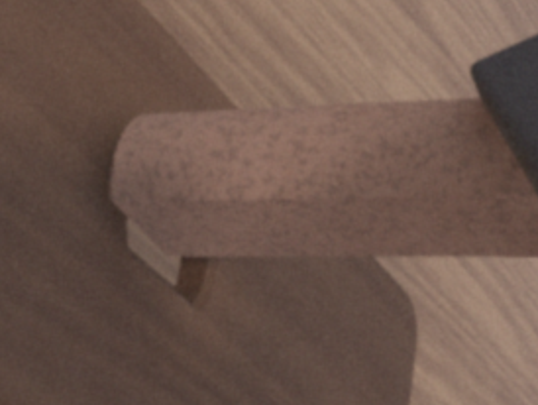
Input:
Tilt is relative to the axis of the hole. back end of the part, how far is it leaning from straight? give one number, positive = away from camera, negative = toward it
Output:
+5°

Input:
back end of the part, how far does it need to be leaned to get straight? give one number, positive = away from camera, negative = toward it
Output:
-5°

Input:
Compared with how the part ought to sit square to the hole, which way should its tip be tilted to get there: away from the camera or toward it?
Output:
Away from the camera

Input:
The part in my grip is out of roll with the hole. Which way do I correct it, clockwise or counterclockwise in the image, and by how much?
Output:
Clockwise, by 3°.

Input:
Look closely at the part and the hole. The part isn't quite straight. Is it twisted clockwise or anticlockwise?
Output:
anticlockwise

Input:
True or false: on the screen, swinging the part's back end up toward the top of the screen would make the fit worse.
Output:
False

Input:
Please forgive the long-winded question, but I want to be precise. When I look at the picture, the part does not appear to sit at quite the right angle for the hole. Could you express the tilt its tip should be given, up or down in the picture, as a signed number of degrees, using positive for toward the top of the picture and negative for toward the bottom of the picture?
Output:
-5°

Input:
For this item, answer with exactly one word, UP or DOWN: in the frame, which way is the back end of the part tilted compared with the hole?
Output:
DOWN

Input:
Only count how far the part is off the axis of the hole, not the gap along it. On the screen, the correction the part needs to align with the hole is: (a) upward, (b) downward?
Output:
(b) downward

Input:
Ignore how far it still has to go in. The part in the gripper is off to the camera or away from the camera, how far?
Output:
To the camera, 7.2 mm.

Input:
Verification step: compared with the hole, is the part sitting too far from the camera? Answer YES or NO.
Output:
NO
